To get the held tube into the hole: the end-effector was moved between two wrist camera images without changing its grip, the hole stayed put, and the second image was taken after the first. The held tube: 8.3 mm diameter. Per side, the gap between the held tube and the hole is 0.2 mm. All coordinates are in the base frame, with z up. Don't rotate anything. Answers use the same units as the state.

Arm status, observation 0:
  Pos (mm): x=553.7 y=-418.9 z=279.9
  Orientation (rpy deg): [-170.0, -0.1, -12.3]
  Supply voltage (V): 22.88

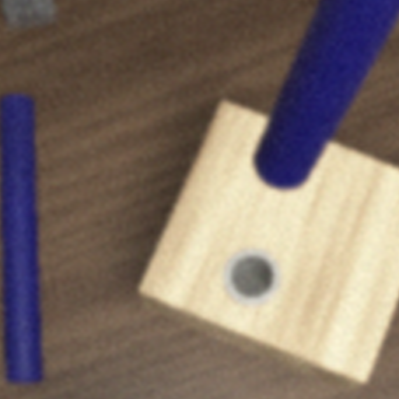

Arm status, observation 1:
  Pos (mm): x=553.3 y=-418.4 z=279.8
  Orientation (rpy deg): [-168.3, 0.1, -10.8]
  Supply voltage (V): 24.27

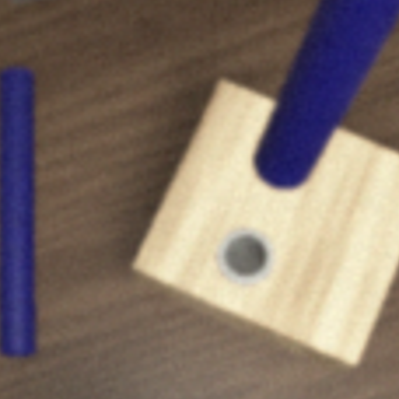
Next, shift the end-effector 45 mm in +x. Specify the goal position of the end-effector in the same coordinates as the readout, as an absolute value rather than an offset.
x=598.3 y=-418.4 z=279.8
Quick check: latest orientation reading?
[-168.3, 0.1, -10.8]
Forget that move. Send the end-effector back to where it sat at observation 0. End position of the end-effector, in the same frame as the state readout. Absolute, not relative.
x=553.7 y=-418.9 z=279.9
